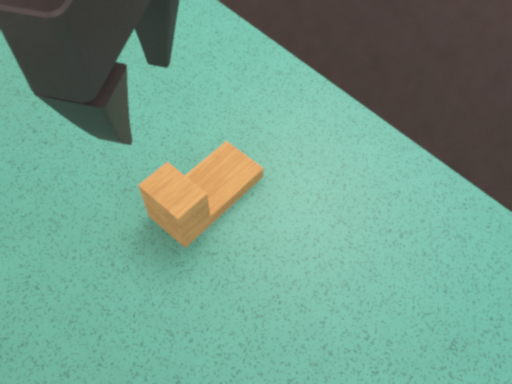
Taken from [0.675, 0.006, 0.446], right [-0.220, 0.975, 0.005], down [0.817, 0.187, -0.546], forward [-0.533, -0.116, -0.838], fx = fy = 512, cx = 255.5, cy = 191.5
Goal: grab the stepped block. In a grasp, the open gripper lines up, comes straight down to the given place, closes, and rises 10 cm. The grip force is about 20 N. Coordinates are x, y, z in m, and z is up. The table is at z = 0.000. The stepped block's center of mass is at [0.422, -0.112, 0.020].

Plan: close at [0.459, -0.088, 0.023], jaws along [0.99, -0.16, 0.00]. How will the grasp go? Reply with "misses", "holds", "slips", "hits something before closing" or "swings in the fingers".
slips
